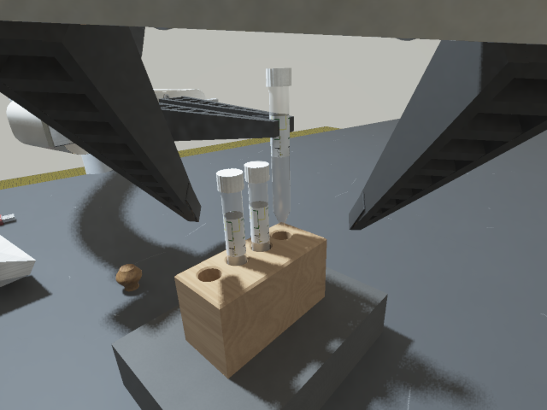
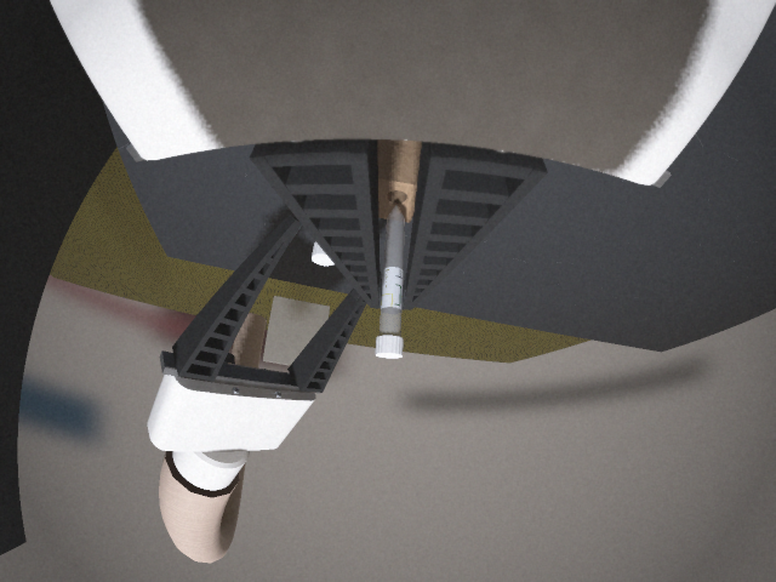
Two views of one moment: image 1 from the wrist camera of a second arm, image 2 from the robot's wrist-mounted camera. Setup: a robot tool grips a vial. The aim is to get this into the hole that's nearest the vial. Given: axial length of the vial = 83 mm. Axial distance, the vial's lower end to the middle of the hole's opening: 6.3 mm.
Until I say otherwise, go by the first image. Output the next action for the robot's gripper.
It's lined up and straight, so guide it straight in.
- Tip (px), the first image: (281, 224)
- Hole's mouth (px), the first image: (281, 234)
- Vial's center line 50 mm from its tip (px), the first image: (280, 137)
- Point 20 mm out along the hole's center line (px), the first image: (280, 202)
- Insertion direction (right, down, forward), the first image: [0.03, 0.92, 0.39]
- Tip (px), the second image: (396, 206)
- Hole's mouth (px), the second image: (396, 198)
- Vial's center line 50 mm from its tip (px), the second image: (392, 288)
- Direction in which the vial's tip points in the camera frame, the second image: [0.05, -0.92, 0.40]
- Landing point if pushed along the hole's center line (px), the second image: (396, 198)
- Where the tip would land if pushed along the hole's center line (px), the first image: (282, 234)
